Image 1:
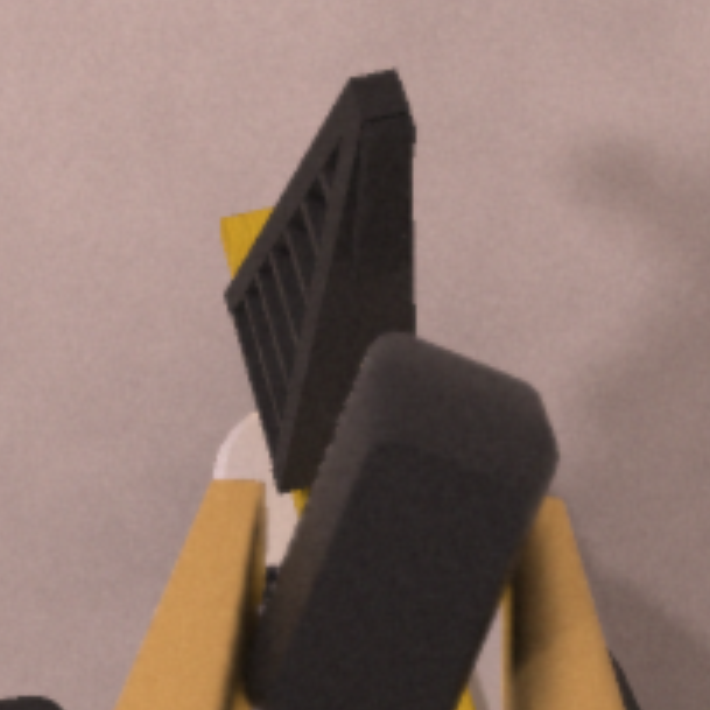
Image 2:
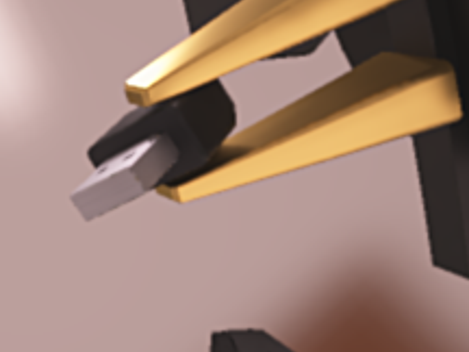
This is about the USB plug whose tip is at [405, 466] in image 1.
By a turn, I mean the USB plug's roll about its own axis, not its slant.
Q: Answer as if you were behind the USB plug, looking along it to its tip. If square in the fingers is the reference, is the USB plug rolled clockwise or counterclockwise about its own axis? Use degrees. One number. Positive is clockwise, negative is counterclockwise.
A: 20
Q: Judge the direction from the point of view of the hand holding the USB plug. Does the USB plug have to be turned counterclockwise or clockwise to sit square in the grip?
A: counterclockwise
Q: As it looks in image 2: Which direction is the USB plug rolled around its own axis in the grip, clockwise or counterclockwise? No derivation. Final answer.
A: counterclockwise
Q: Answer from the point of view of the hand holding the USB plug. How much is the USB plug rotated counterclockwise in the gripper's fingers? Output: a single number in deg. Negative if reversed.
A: -20
